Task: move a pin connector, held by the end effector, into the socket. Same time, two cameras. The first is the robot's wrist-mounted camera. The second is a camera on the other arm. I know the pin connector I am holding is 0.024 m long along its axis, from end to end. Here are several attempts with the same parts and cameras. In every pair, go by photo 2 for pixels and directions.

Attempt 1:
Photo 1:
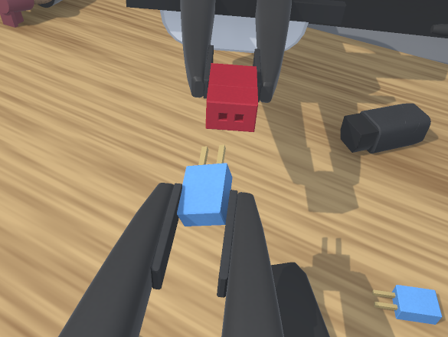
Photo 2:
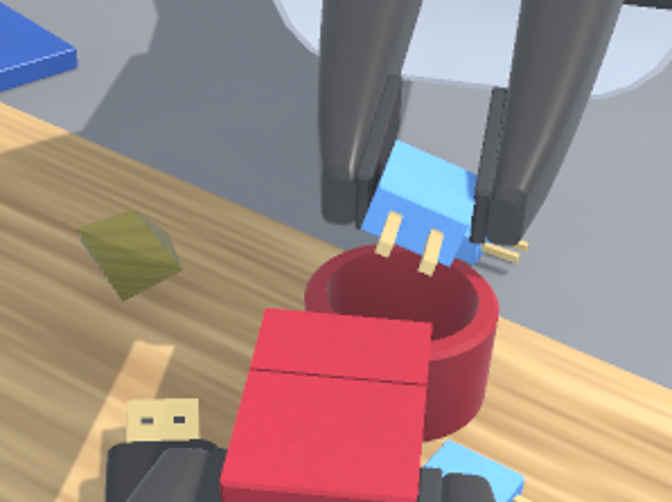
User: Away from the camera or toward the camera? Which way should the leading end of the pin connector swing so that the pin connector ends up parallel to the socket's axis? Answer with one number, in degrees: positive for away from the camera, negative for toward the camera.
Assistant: 8
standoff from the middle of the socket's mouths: 16.3 mm

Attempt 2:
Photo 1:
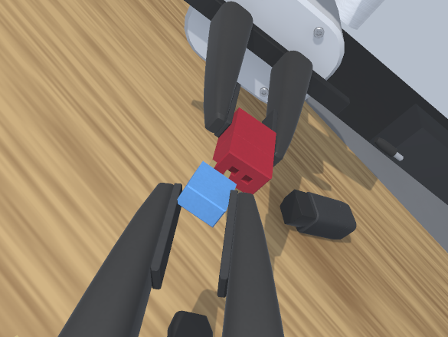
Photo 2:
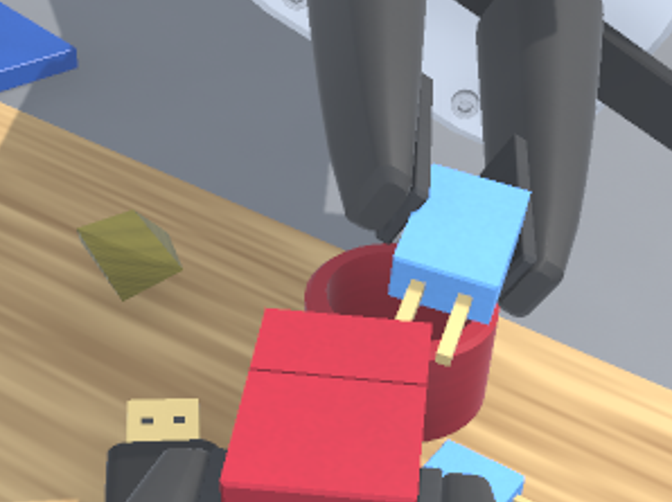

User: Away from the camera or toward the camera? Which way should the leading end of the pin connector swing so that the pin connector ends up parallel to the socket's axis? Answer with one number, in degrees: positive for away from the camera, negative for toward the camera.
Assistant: -13
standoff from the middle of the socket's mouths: 1.8 mm

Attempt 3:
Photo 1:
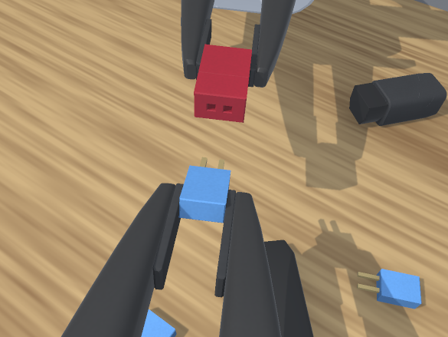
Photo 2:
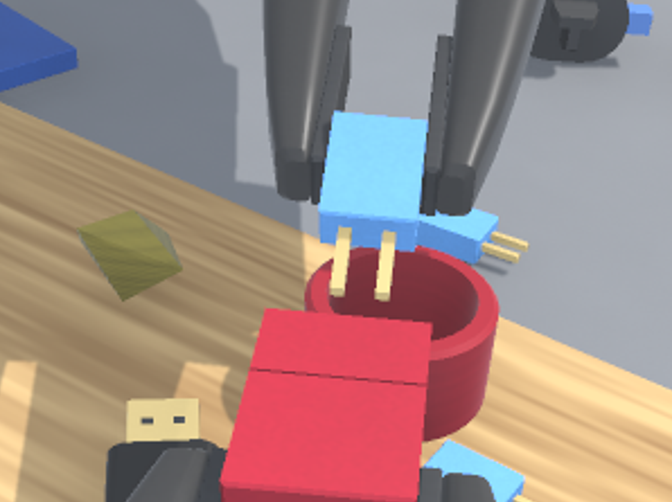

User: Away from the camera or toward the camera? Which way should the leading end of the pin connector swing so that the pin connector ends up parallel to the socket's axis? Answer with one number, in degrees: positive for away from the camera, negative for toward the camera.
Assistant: -20
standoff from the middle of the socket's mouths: 16.8 mm

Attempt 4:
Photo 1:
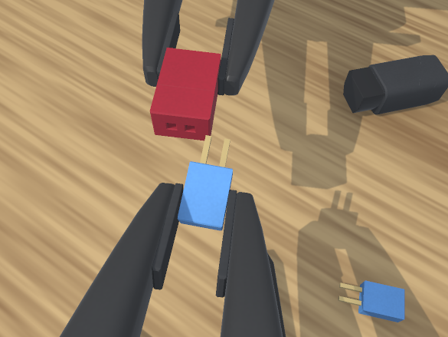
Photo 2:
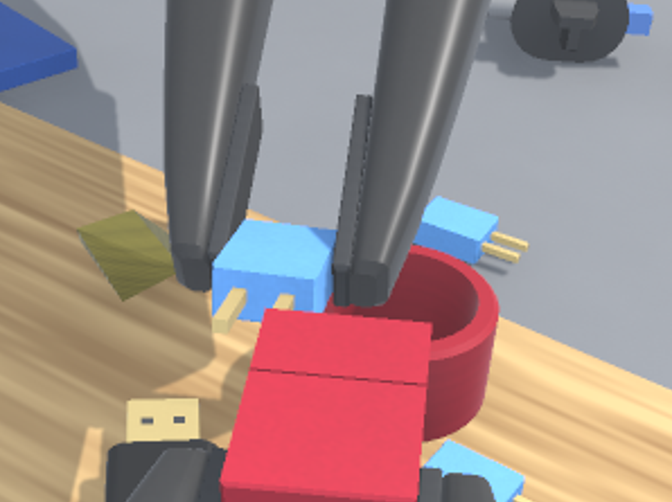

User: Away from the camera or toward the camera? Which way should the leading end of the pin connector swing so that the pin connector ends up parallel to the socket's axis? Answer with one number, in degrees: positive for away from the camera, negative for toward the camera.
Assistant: 13
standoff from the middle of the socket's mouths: 2.3 mm
